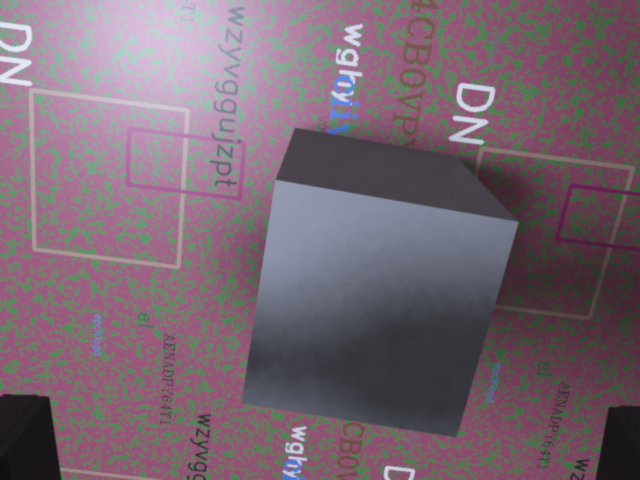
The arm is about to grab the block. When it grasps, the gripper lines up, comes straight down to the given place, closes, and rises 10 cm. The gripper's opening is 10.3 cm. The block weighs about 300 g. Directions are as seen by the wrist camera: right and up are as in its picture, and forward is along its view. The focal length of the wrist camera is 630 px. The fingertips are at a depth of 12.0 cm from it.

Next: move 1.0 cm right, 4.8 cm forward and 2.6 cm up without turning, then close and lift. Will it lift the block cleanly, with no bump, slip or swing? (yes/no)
yes

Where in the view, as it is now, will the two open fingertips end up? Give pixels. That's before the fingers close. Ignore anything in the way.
(170, 284) and (557, 290)

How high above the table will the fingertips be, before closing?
7.9 cm

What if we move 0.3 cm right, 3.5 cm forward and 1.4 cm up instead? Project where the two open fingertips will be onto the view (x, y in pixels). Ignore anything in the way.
(126, 340) and (546, 347)

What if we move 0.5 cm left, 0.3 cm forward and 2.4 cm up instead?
(38, 311) and (565, 320)
